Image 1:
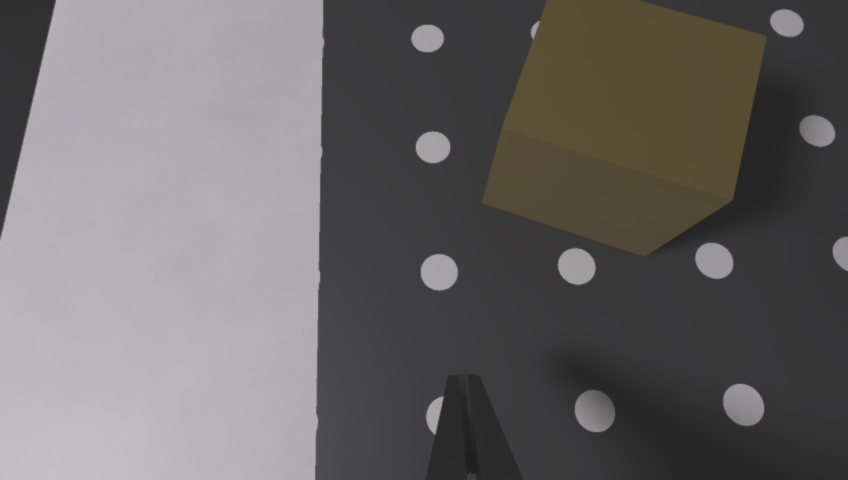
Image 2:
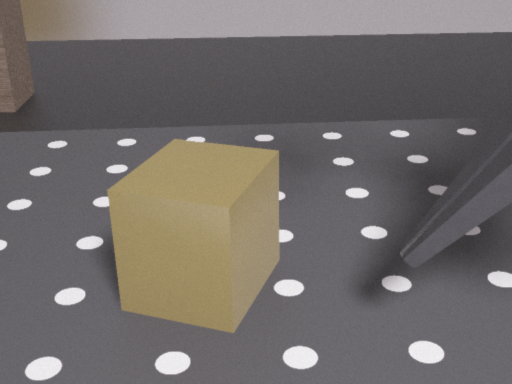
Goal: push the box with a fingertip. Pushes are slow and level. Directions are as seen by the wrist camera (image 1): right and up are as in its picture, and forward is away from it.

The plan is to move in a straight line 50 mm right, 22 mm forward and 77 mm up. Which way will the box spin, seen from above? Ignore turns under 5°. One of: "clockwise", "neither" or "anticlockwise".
neither

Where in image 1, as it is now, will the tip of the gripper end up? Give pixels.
[600, 147]

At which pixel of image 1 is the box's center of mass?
[604, 131]

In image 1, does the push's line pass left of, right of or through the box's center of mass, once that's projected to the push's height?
Through it
